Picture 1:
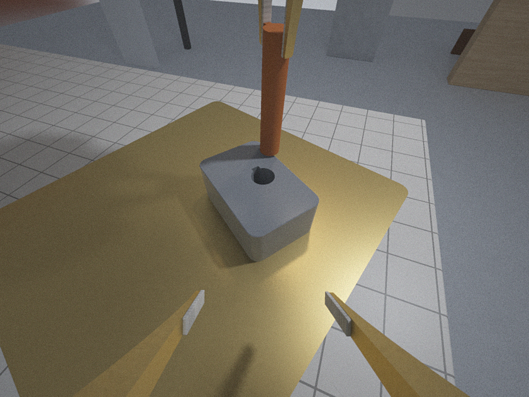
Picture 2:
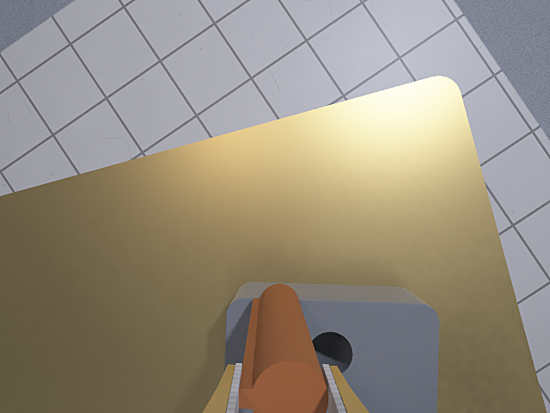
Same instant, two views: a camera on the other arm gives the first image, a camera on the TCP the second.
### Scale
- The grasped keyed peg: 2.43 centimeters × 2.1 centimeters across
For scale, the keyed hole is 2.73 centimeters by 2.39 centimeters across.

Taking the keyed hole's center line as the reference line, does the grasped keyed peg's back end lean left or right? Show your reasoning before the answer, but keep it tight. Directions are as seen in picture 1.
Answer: Leading end at (269, 149)
50 mm back along its center line: (272, 105)
If it were straight, that would be at (270, 104)
The difference has a component of 1.5 px right
At about 1.09 px/mm, that's 1.5 / 1.09 = 1.4 mm
Its back end leans asin(1.4 / 50) = 2° that way, so its leading end points left
Answer: Right

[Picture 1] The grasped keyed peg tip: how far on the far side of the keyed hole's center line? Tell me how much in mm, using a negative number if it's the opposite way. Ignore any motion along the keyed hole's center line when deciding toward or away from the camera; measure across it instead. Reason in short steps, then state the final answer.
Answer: Picture 1: leading end at (269, 149), keyed hole at (262, 176)
Picture 2: leading end at (279, 303), keyed hole at (330, 354)
Let g be the gap along the axis, d the offset away from picture 1's camera, and s the offset to the right in picture 1
s ≈ 6.2 mm
In picture 1 it looks 28.8 mm out along the axis: 0.72 g + 0.69 d - 0.01 s = 28.8
In picture 2 it looks -30.6 mm out along the axis: 0.35 g - 0.74 d - 0.58 s = -30.6
Solving: g = 3.5 mm, d = 38.2 mm
Answer: 38.2

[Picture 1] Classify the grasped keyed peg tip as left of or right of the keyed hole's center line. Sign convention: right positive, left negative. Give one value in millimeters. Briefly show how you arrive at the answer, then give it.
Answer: Leading end at (269, 149), keyed hole at (262, 176)
Gap along the axis ≈ 3.3 mm
Pushed straight in, it lands at (269, 151)
Its miss has a component of 5.9 px right
Scale that way ≈ 0.95 px/mm
Offset = 5.9 / 0.95 = 6.2 mm
Answer: 6.2

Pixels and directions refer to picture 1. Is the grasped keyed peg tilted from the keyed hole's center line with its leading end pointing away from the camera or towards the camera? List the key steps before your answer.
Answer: If it were straight, the grasped keyed peg would be seen about 53° from end-on
It's seen about 50° from end-on
Its back end leans 53 - 50 = 3° towards the camera, so its leading end points away from the camera
Answer: Away
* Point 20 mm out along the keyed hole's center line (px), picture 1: (263, 160)
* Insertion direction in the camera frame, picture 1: [0.00, 0.62, 0.78]
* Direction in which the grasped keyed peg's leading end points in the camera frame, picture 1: [-0.02, 0.59, 0.81]
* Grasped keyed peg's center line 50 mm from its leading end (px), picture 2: (282, 332)
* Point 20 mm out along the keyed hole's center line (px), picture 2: (334, 368)
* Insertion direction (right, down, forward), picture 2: [0.03, -0.01, 1.00]
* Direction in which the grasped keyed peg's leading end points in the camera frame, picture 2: [-0.02, -0.01, 1.00]
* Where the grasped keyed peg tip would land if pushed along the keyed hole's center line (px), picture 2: (279, 301)
